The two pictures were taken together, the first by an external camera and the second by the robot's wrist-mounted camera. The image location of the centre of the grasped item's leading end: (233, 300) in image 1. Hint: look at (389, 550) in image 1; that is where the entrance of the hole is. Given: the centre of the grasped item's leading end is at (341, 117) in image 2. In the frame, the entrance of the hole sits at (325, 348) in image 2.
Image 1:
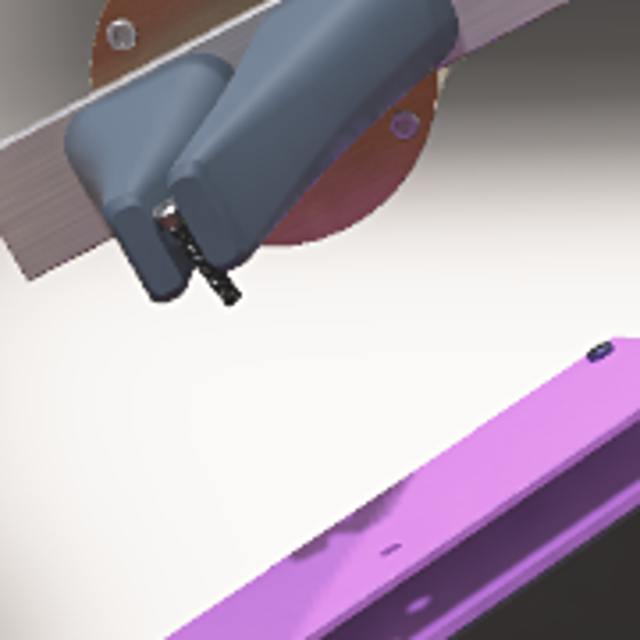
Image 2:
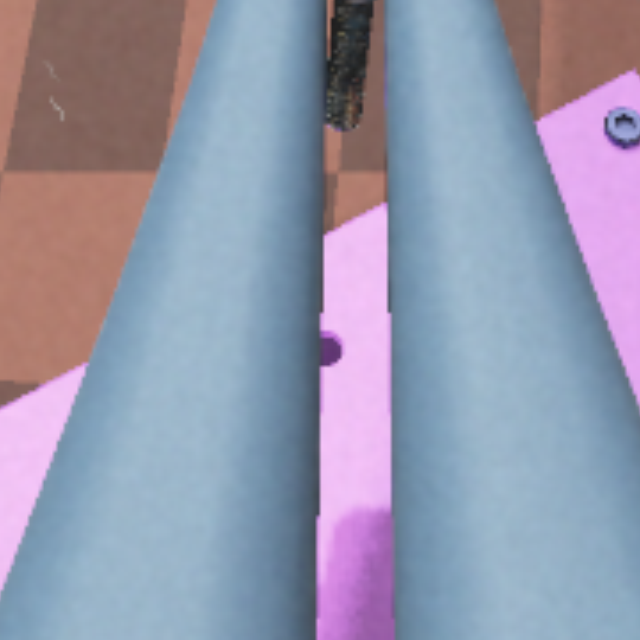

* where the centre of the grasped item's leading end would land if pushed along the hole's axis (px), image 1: (378, 555)
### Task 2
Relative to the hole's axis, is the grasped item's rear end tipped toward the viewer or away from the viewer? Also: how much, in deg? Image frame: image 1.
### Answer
toward, 9 deg
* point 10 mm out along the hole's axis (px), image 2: (323, 299)
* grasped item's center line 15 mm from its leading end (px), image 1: (170, 214)
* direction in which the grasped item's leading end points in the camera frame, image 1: [0.55, 0.77, 0.33]
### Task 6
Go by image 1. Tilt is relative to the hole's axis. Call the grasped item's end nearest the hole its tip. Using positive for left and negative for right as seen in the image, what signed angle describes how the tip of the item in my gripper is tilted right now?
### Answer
-7°
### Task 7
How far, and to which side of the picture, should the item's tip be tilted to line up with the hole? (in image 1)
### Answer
7° to the left
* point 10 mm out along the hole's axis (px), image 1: (354, 487)
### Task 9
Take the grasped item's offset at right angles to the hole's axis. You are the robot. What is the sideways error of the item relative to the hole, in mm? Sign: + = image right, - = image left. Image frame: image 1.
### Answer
-1.7 mm
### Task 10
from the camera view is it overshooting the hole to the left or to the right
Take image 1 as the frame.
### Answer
to the left
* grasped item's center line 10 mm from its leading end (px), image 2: (351, 21)
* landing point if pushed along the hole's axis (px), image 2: (344, 348)
